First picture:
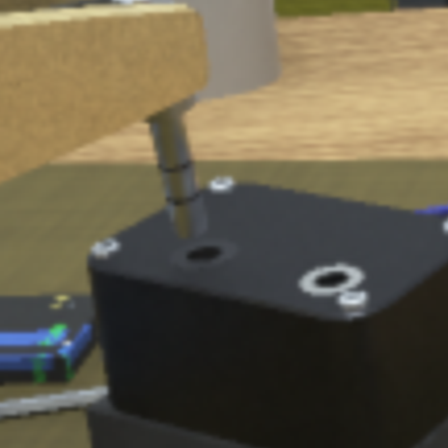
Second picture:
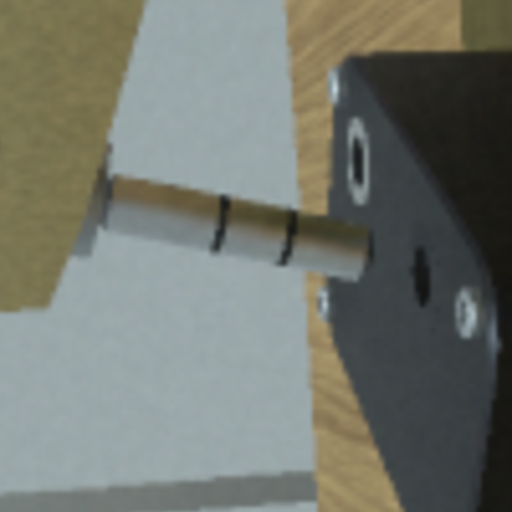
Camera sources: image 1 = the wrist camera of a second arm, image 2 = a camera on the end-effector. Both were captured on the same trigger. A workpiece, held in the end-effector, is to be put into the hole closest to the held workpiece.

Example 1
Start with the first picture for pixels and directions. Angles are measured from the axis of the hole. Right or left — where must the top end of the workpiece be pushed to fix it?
It must be pushed to the right.
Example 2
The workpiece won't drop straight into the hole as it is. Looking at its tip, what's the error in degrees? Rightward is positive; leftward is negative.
+4°
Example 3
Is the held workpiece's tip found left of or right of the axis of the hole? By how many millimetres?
left, 1.7 mm
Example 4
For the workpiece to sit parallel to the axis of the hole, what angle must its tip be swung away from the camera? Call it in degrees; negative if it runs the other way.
-14
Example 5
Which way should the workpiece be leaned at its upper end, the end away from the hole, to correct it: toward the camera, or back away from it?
Back away from it
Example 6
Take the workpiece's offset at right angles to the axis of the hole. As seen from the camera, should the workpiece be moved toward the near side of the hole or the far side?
far
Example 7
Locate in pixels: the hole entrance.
(204, 254)
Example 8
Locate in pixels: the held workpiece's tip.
(191, 231)
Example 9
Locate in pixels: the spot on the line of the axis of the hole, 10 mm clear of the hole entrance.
(197, 206)
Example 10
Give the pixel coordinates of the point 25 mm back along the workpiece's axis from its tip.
(167, 124)
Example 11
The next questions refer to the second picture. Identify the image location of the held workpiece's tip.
(368, 254)
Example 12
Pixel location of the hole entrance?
(422, 276)
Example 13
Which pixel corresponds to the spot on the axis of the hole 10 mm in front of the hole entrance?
(334, 281)
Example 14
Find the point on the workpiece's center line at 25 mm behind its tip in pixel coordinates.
(145, 209)
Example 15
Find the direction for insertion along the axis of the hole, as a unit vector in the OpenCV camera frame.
[1.00, -0.07, 0.07]
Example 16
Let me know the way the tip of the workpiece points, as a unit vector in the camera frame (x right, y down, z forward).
[0.98, 0.18, 0.08]
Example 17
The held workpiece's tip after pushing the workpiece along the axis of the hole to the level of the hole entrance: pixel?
(422, 251)
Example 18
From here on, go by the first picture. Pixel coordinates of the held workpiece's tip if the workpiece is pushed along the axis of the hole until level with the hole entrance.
(195, 261)
